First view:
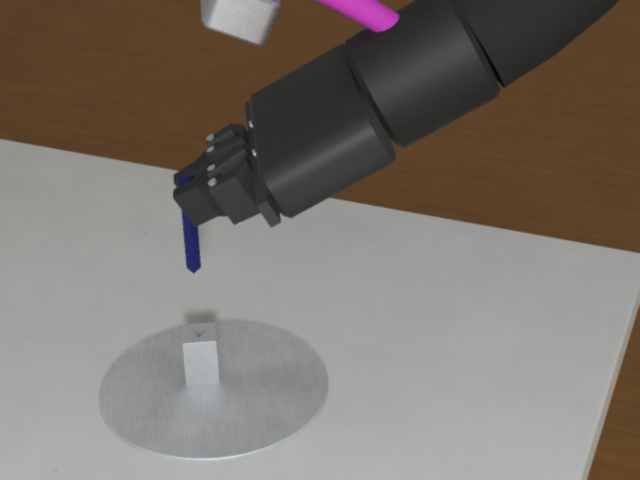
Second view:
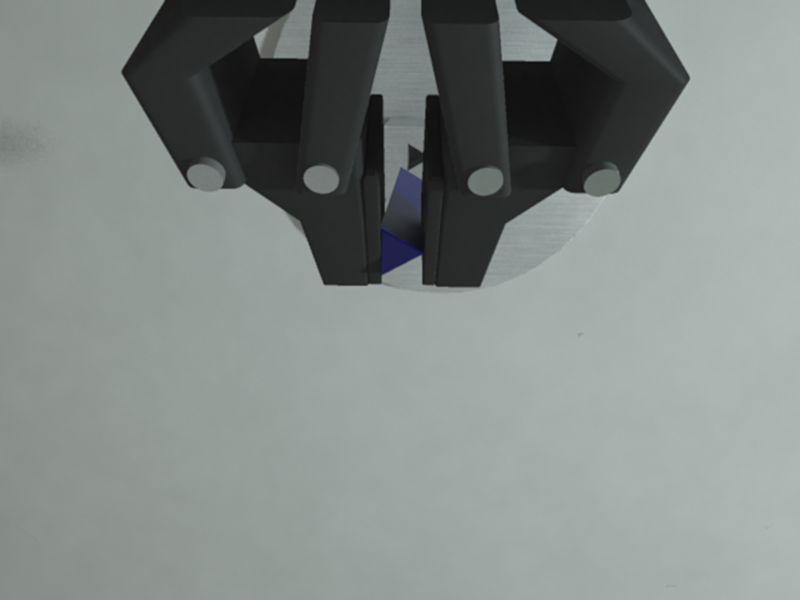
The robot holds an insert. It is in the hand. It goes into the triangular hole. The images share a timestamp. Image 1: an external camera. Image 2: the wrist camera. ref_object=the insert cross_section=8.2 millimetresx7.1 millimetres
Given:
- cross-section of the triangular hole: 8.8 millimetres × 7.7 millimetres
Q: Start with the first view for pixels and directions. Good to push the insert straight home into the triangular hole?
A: Yes. It's lined up and straight, so guide it straight in.
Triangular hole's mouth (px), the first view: (199, 332)
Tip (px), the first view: (193, 270)
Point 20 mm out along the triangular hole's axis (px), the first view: (196, 303)
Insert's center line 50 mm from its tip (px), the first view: (187, 189)
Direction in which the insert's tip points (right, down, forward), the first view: [0.01, 0.88, 0.48]
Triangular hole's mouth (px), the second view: (415, 157)
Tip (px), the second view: (409, 183)
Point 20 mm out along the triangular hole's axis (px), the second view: (413, 167)
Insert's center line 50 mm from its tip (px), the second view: (397, 240)
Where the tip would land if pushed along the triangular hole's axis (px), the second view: (415, 157)
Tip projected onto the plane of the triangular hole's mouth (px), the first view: (199, 332)
